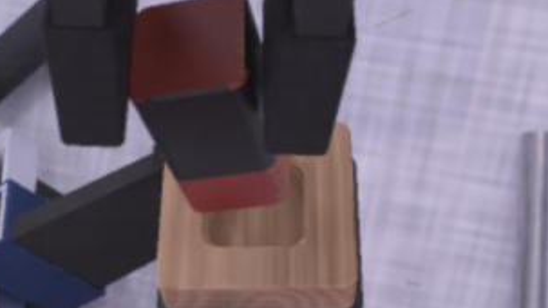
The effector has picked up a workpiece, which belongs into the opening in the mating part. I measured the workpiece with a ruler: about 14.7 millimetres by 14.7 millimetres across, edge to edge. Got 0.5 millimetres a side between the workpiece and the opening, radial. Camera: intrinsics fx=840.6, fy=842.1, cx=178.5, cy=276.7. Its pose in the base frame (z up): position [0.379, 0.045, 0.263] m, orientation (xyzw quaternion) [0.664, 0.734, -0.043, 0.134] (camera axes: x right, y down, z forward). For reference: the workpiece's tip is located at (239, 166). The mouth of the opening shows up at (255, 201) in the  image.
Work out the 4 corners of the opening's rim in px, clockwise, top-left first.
(209, 163), (304, 159), (305, 242), (205, 244)
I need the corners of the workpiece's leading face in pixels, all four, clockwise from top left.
(194, 134), (284, 121), (286, 202), (192, 213)
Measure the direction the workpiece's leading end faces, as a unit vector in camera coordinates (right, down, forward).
[0.28, 0.41, 0.87]
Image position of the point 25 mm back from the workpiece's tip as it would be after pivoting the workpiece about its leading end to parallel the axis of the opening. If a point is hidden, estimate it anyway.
(224, 47)
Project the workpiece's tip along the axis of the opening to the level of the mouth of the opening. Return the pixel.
(245, 217)
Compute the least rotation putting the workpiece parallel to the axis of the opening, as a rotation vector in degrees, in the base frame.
[-7, -4, -5]
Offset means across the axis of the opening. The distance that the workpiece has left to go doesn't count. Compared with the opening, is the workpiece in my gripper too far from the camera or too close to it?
It's too close to the camera.
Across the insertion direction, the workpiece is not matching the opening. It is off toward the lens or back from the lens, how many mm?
Toward the lens, 2.8 mm.
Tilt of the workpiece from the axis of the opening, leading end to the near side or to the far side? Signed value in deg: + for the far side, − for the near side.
+2
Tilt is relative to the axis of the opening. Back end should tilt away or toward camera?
away
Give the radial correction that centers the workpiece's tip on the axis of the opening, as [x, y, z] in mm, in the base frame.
[-2.6, 1.2, -1.8]
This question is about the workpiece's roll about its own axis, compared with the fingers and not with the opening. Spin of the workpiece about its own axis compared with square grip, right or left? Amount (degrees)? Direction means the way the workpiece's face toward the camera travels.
right, 1°
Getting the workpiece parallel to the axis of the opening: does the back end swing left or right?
right
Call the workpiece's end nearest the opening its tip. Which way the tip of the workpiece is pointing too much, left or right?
It points too much to the right.
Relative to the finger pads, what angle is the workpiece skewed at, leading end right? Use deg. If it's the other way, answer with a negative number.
+17
